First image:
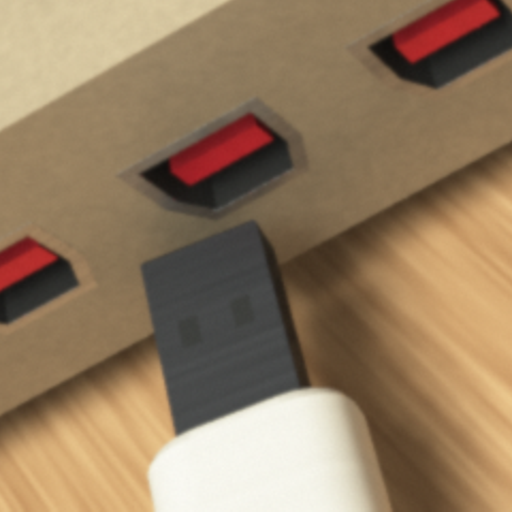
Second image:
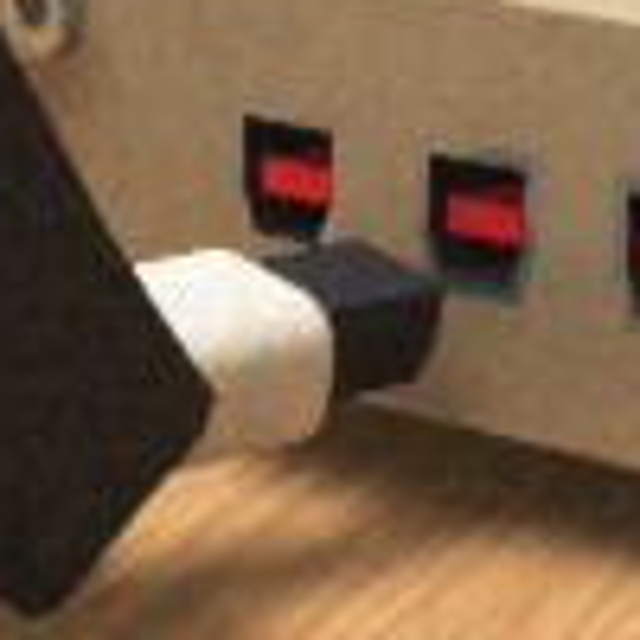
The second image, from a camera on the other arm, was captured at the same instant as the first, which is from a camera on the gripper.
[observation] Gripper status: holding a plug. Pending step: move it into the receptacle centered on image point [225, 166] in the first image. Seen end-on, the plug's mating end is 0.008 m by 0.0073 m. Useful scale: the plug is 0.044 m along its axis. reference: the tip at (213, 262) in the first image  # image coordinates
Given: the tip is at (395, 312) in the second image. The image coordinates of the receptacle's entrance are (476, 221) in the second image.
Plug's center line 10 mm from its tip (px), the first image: (248, 407)
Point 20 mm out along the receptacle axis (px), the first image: (300, 472)
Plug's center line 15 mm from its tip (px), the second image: (226, 351)
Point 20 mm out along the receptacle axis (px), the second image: (249, 257)
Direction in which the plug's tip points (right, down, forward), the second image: [0.60, -0.26, 0.75]
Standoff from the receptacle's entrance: 1.6 mm
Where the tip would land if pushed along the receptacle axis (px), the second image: (413, 309)
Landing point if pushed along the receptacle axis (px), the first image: (208, 240)
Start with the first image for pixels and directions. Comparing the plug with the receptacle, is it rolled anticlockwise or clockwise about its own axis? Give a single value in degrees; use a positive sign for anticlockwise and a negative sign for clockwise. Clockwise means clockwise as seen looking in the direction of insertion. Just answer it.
-13
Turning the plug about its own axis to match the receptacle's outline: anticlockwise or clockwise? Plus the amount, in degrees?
Anticlockwise, 13 degrees
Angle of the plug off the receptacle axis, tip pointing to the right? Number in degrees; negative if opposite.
-1
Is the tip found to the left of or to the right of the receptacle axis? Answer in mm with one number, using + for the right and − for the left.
-2.1
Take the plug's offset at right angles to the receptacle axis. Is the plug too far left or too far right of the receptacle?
left
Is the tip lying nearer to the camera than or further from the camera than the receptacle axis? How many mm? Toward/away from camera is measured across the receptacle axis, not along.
Further, 8.2 mm
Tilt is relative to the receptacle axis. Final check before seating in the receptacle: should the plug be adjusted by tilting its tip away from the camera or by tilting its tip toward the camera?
It should be adjusted by tilting its tip 2° away from the camera.
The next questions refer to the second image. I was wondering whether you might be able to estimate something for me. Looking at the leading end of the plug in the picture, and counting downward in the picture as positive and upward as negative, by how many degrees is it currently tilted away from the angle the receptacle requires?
-2°
